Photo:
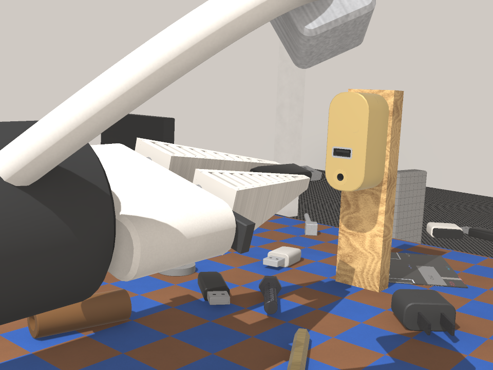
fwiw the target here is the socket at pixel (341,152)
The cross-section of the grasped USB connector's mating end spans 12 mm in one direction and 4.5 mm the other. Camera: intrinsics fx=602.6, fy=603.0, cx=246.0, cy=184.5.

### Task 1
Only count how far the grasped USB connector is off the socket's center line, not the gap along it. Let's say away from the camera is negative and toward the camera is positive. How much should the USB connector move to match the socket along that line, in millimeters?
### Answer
+1.8 mm
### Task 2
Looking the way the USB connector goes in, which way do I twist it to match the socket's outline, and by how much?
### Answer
Counterclockwise, 15°
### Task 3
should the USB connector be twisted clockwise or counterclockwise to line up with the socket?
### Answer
counterclockwise
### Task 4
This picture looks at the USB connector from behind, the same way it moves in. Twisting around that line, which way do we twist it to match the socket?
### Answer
Counterclockwise.
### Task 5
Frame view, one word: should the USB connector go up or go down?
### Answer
up
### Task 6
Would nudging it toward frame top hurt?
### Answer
No
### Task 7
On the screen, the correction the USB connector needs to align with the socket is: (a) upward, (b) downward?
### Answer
(a) upward
